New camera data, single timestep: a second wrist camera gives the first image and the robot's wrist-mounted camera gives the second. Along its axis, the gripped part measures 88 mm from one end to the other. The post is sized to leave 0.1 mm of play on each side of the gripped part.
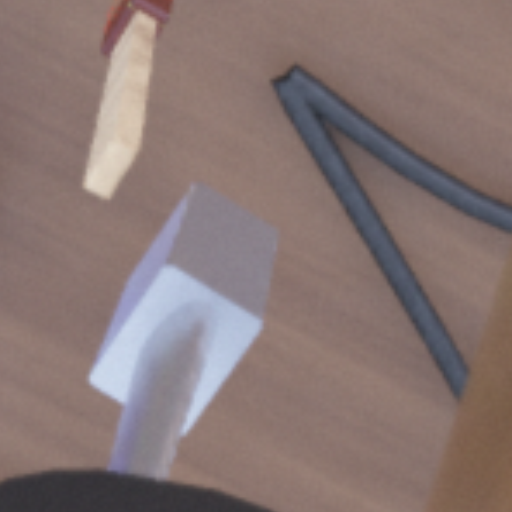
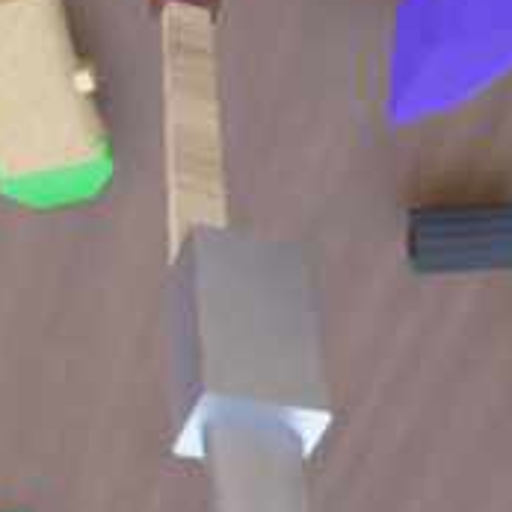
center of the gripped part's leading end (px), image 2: (234, 263)
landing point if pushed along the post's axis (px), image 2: (229, 202)
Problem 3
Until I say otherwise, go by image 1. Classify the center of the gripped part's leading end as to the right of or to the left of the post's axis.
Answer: right
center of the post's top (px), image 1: (110, 169)
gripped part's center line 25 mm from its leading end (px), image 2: (255, 469)
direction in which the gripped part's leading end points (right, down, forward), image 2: [-0.06, -0.75, 0.65]
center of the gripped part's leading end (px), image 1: (202, 258)
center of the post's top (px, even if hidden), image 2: (200, 273)
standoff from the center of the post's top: 9.7 mm
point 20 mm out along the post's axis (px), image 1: (97, 242)
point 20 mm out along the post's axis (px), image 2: (208, 407)
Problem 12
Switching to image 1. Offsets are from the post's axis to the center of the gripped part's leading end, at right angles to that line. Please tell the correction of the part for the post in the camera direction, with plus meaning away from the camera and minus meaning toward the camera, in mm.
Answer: -4.3 mm
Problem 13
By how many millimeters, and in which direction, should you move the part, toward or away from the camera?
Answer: 4.3 mm toward the camera
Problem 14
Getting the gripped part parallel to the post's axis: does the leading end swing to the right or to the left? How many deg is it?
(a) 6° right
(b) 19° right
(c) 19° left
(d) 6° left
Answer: d
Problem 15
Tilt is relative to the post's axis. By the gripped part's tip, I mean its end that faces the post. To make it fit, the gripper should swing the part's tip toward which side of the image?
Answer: Left
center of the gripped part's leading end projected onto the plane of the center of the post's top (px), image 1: (203, 221)
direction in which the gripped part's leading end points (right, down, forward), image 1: [0.18, -0.40, 0.90]
